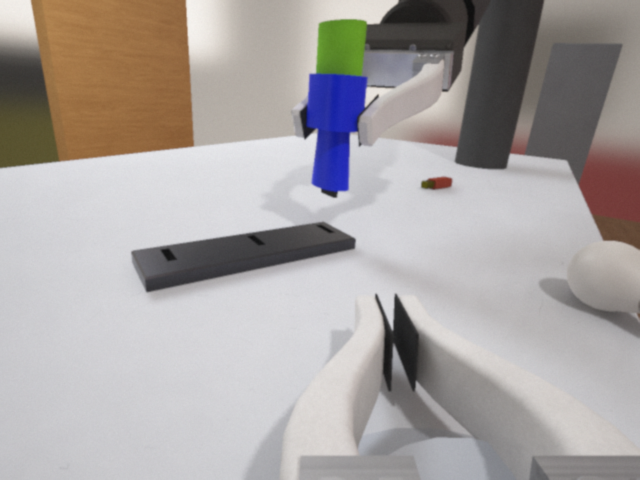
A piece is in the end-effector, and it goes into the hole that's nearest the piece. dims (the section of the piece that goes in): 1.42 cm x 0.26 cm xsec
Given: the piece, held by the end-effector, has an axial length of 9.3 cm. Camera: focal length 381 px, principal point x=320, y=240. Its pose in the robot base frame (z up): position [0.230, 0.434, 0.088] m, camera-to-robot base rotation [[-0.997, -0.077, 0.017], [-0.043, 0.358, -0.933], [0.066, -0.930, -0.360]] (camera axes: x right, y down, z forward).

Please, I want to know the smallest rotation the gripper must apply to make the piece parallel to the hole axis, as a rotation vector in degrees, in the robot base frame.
[0, 0, 0]

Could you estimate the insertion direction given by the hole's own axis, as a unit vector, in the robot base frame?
[0.00, 0.00, -1.00]

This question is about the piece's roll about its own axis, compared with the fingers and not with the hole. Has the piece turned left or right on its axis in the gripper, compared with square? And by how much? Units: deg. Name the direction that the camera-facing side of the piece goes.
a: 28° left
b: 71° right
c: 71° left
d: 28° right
a

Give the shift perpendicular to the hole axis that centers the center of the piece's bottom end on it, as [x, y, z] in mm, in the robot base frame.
[0.7, 0.1, 0.0]

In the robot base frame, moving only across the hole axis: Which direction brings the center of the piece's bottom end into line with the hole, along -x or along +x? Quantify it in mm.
0.7 mm +x

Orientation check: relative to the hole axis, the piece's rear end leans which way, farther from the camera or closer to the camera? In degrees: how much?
0°

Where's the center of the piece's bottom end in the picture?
x=328, y=195

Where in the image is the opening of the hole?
x=325, y=228

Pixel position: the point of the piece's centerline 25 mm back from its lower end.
x=332, y=154

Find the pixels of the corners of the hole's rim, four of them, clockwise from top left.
x=315, y=225, x=321, y=224, x=335, y=232, x=329, y=233

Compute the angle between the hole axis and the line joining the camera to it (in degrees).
71

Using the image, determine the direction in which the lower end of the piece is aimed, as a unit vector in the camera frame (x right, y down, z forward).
[-0.06, 0.93, 0.37]

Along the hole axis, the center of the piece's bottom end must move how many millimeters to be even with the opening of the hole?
22.1 mm

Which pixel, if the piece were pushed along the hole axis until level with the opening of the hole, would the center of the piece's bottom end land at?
x=326, y=228
